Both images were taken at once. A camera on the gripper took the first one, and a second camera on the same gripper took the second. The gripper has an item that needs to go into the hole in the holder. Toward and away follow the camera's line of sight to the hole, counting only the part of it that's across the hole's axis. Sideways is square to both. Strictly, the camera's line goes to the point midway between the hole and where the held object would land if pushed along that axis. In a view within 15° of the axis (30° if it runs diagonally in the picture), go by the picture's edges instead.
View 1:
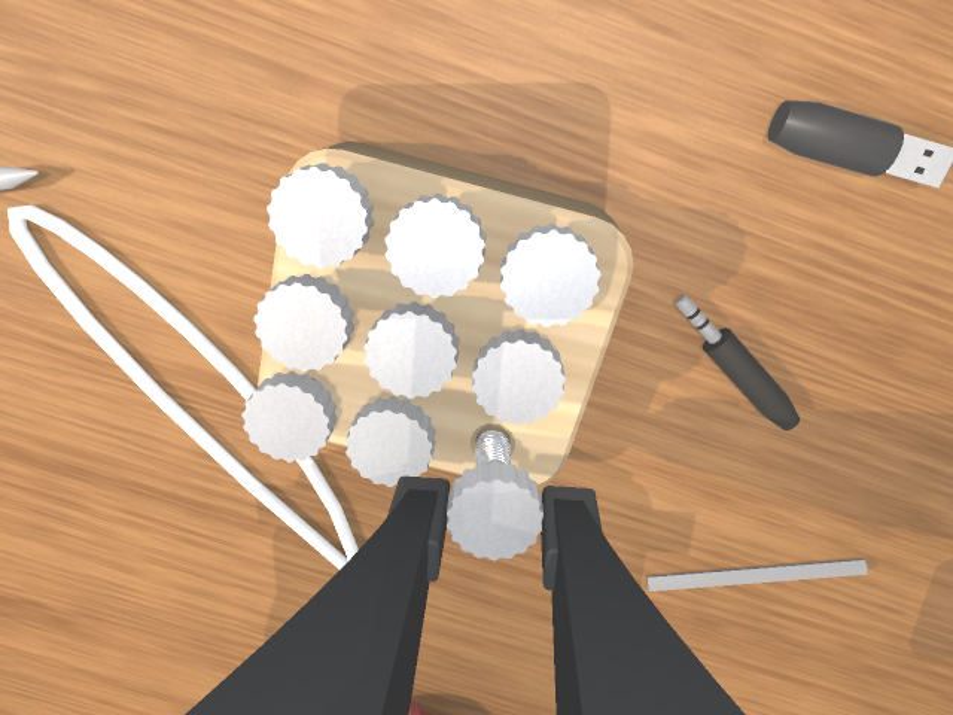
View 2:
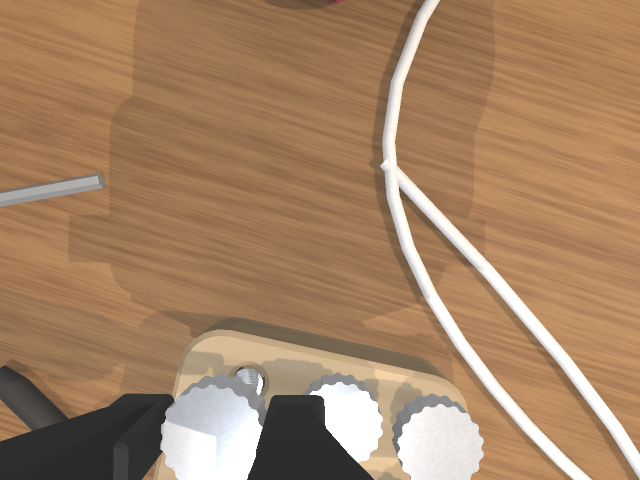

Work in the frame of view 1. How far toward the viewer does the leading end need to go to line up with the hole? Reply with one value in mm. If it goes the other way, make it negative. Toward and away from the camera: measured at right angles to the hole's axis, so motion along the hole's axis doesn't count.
0
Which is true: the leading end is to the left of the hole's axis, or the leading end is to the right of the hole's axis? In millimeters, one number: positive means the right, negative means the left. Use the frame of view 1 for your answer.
0
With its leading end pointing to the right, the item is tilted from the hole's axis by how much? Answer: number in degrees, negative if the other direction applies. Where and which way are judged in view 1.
-3
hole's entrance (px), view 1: x=492, y=443
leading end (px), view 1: x=492, y=444
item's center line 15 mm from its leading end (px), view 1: x=493, y=479
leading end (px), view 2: x=247, y=383
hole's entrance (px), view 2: x=248, y=382
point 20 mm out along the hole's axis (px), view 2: x=231, y=415
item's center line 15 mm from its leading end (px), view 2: x=232, y=406
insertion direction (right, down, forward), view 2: [-0.01, 0.01, 1.00]
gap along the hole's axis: 0 mm
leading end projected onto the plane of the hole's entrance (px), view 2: x=248, y=382
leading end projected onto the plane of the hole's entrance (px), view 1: x=492, y=443
